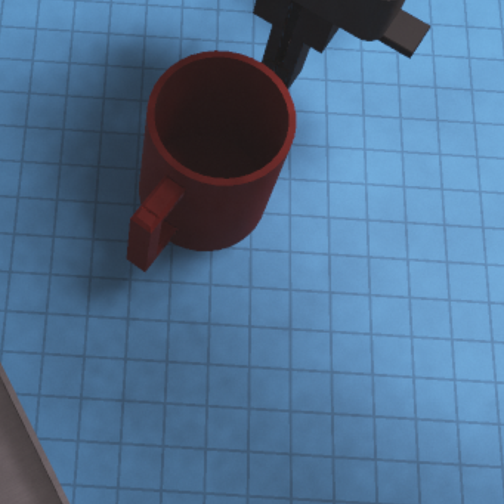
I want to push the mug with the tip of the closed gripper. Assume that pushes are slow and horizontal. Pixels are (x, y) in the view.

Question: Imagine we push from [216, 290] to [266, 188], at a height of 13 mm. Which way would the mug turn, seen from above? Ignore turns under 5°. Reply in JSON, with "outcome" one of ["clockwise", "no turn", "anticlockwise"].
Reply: {"outcome": "anticlockwise"}
